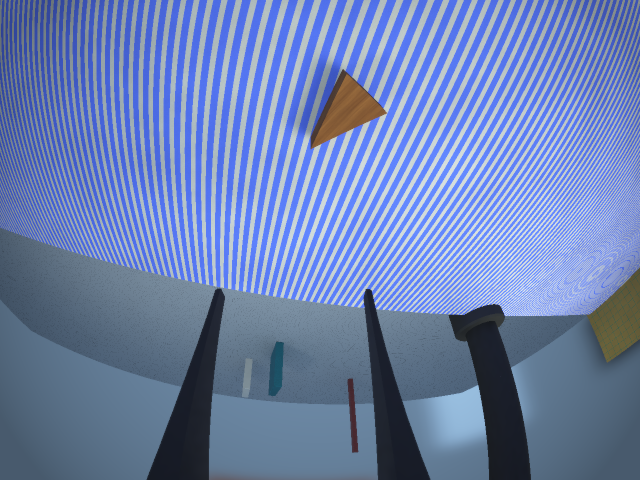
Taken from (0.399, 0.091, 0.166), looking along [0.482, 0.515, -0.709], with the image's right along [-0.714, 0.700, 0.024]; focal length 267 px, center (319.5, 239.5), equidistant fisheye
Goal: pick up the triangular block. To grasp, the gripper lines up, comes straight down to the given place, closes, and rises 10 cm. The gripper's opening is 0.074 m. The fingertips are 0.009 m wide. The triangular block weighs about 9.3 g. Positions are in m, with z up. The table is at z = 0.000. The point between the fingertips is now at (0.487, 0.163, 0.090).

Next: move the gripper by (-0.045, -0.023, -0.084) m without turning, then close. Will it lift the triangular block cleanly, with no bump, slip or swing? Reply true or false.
true
